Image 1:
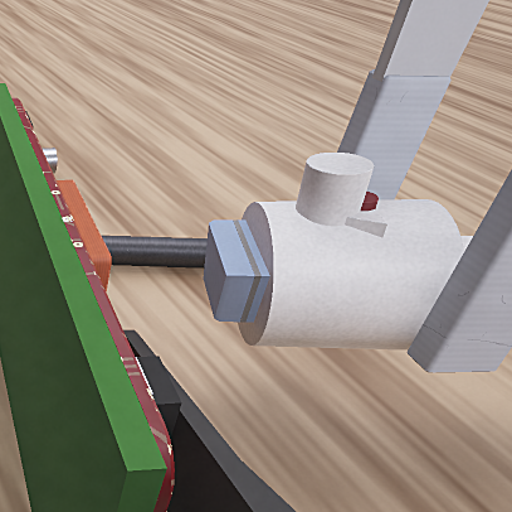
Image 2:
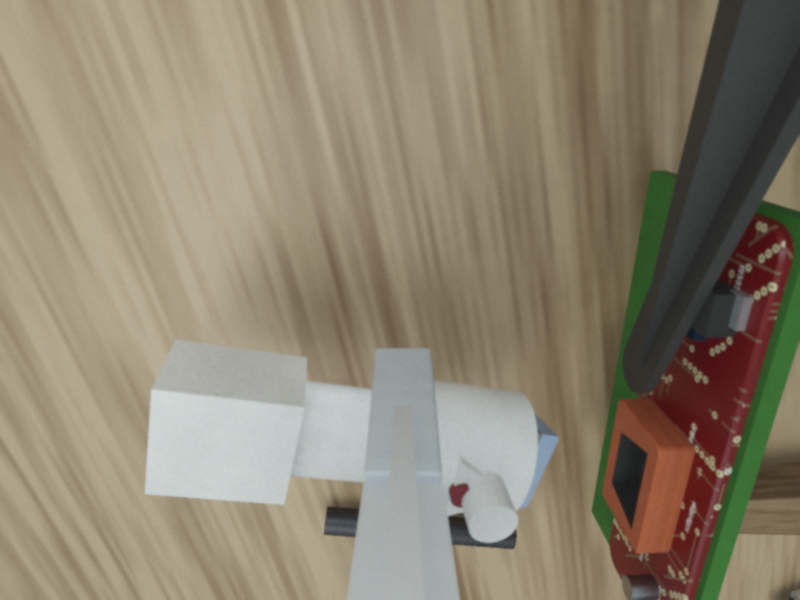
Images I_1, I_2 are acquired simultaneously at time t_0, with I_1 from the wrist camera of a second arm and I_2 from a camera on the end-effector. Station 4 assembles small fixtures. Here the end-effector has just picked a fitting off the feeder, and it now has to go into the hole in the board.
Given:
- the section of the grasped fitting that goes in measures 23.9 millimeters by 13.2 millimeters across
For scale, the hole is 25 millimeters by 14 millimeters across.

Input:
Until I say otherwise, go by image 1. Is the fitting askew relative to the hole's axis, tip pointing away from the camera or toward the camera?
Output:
away
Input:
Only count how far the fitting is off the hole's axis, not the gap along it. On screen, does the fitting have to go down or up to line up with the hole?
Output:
Up
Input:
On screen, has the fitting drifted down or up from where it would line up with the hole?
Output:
Down
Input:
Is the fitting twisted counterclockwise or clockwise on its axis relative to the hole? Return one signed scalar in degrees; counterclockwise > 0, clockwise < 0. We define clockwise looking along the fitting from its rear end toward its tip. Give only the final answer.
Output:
-4
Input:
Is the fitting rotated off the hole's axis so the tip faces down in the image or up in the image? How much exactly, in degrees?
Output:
up, 4°
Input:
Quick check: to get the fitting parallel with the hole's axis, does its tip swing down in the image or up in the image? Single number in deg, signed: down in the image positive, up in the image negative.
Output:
+4
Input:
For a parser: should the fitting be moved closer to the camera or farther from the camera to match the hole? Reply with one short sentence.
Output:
It should be moved farther from the camera.
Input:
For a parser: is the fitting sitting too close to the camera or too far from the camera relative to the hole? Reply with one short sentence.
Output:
It is too close to the camera.
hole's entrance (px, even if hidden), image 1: (84, 259)
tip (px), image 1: (212, 273)
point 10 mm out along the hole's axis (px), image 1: (129, 257)
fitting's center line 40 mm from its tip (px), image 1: (424, 274)
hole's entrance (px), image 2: (627, 474)
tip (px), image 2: (534, 455)
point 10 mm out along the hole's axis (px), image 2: (591, 476)
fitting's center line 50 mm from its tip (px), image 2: (346, 435)
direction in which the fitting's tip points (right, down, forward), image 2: [0.96, 0.16, 0.22]
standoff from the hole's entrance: 26.0 mm
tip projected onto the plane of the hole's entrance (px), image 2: (631, 451)
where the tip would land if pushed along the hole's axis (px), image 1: (92, 280)
